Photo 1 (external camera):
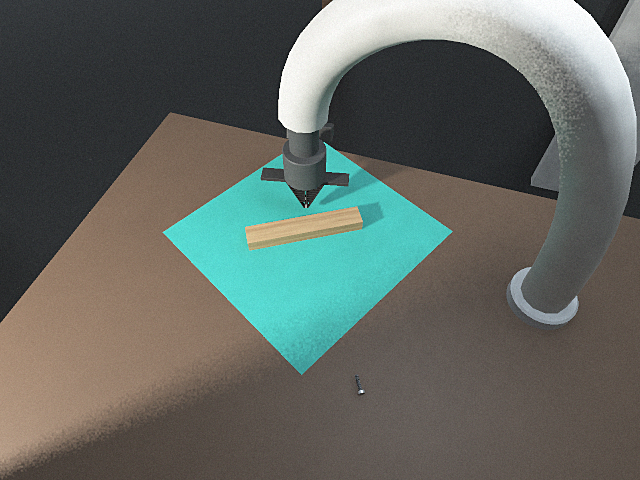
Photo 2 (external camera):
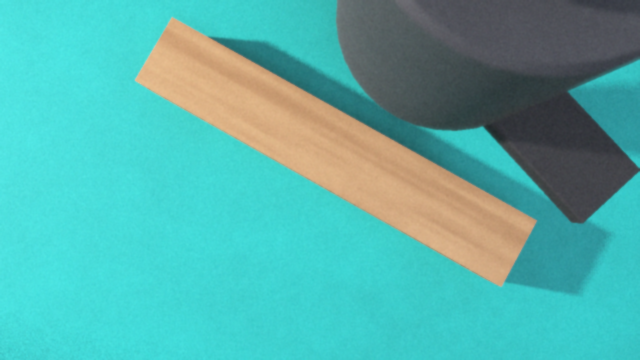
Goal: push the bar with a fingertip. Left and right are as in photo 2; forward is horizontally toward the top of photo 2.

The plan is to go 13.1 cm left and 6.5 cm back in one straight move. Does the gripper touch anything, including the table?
Yes.
